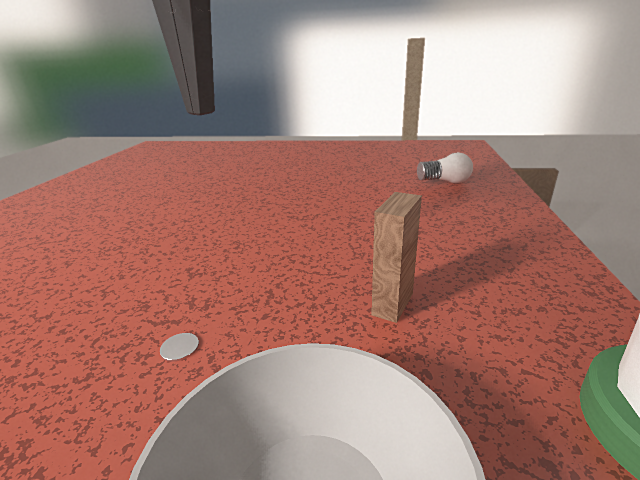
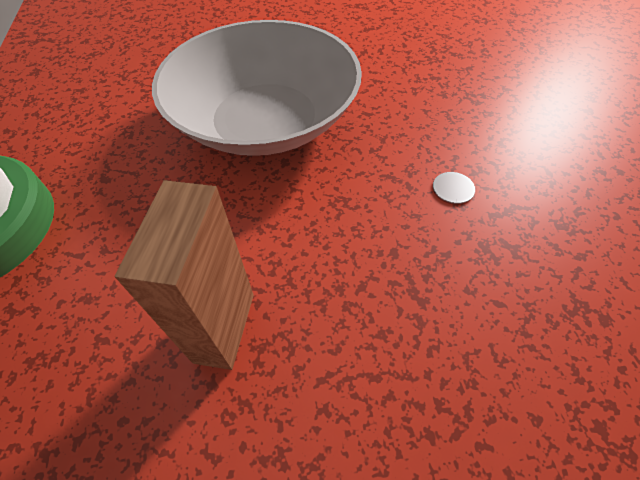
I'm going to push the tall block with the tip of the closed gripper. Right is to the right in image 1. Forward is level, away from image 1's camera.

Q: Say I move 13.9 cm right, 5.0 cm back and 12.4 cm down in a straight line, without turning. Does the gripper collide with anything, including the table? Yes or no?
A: Yes
